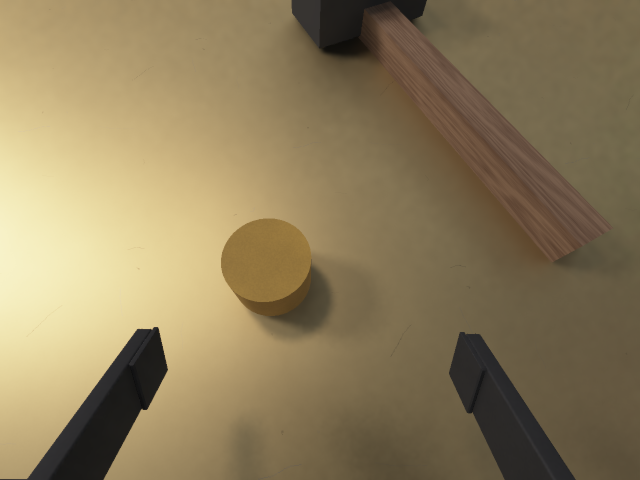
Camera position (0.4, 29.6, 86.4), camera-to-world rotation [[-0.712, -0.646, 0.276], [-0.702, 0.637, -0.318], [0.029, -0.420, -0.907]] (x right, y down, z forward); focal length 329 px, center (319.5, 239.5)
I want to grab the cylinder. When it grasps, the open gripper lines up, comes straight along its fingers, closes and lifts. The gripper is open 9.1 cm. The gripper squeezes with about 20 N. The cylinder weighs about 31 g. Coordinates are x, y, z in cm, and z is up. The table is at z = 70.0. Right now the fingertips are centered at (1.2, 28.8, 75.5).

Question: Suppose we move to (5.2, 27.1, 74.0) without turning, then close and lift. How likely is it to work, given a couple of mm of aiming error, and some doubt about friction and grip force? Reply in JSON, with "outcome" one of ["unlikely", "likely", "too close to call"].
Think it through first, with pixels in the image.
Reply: Open fingertips: (156, 248) and (382, 253)
Their height above the table: 4.0 cm
Way in: clear.
Between the pads: nothing. They close 0.8 cm to the side of it.
Answer: {"outcome": "unlikely"}

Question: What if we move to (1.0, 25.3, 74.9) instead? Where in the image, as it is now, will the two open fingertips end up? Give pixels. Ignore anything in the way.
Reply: (257, 284) and (506, 288)

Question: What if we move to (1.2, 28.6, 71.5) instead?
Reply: (206, 356) and (418, 359)

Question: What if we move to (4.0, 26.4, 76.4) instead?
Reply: (163, 231) and (435, 237)

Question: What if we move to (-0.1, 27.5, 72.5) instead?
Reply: (240, 358) and (468, 361)

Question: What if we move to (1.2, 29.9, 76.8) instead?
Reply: (108, 374) and (448, 379)

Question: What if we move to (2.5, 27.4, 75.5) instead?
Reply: (177, 291) and (446, 296)
